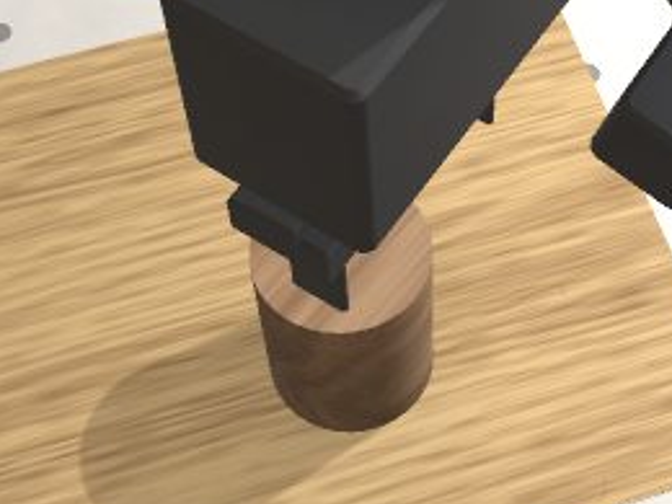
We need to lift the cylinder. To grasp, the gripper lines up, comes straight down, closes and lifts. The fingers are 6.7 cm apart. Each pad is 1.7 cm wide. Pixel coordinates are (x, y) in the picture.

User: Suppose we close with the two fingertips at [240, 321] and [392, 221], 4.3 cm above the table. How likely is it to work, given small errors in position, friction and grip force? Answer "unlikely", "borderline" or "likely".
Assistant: likely
